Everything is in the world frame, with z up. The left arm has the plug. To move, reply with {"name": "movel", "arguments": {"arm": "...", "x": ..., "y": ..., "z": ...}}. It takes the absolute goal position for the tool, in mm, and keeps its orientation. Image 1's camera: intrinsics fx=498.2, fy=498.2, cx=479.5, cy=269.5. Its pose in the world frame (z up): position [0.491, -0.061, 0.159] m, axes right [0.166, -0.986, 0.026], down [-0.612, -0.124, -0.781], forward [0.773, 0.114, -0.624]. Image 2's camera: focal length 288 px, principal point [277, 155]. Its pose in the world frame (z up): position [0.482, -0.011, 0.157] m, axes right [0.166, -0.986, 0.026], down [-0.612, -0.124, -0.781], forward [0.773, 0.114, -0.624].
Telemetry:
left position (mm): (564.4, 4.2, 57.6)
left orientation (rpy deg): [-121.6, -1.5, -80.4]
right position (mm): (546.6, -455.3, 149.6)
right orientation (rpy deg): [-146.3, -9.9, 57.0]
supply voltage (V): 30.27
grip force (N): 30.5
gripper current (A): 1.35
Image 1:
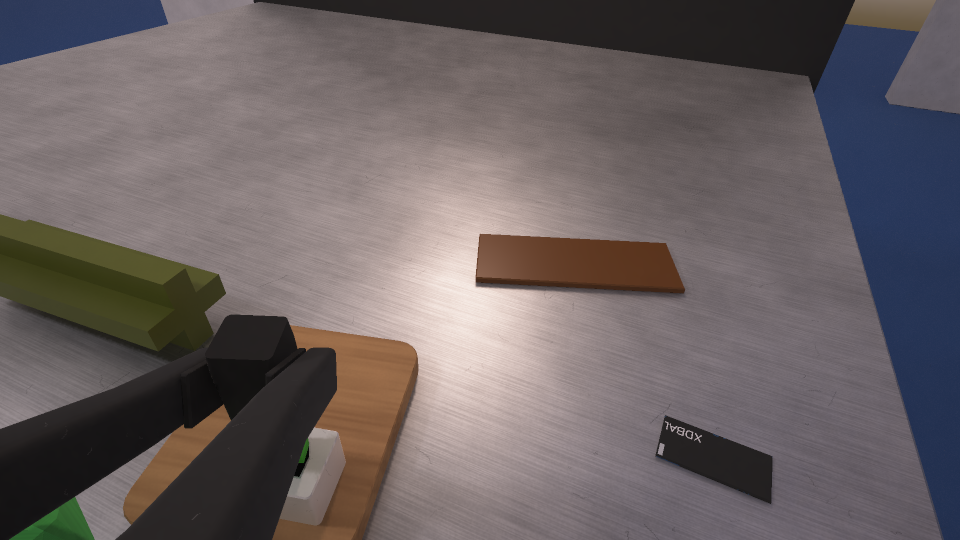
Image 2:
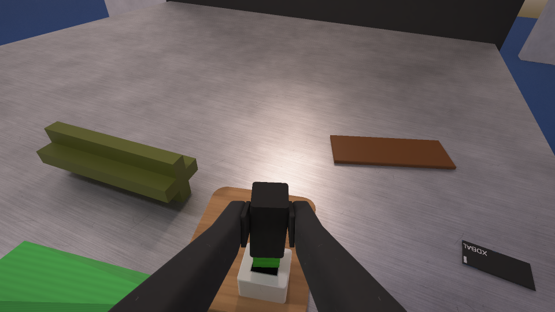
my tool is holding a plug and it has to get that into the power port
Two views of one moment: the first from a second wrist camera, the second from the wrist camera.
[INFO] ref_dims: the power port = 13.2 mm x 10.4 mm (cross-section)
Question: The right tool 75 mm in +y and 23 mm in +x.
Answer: {"name": "movel", "arguments": {"arm": "right", "x": 569.6, "y": -380.3, "z": 149.6}}

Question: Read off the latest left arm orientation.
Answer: [-121.6, -1.5, -80.4]

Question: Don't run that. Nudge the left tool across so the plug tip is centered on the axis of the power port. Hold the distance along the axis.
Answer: {"name": "movel", "arguments": {"arm": "left", "x": 563.0, "y": 4.2, "z": 57.6}}
